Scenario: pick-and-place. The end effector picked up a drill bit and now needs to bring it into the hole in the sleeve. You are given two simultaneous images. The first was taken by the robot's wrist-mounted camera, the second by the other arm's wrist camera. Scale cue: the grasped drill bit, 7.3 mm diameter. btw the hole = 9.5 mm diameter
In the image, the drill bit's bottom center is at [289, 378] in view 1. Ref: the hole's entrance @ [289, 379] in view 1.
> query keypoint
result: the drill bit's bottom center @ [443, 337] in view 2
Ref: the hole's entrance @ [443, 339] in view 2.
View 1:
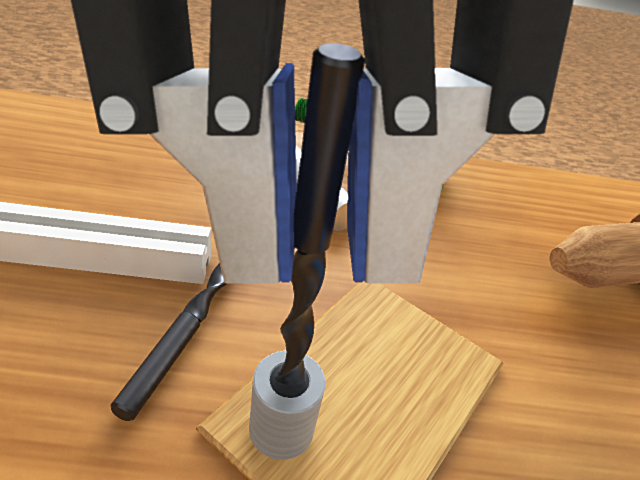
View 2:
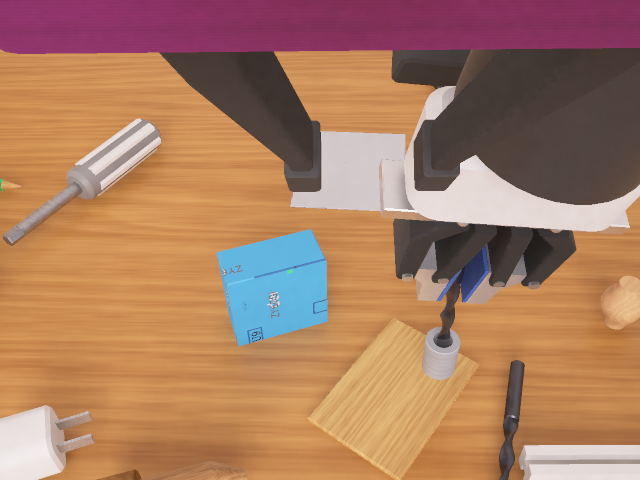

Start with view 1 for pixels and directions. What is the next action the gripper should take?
It's lined up and straight, so push it straight in.

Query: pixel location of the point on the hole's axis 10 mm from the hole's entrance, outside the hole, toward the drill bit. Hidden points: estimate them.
[293, 354]

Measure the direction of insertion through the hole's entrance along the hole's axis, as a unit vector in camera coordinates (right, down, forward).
[-0.13, 0.75, 0.64]

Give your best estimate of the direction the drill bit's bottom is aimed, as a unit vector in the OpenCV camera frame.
[-0.13, 0.75, 0.65]

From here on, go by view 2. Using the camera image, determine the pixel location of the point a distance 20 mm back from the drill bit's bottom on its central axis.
[448, 311]

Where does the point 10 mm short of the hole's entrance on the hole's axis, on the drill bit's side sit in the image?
[445, 327]

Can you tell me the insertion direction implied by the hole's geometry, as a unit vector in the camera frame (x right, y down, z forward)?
[0.02, 0.72, 0.69]

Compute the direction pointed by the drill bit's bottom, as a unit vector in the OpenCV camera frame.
[0.02, 0.72, 0.69]

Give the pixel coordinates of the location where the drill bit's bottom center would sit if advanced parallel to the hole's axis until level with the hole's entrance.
[443, 338]

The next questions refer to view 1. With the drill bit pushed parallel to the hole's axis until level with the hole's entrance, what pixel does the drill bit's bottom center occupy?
[289, 381]
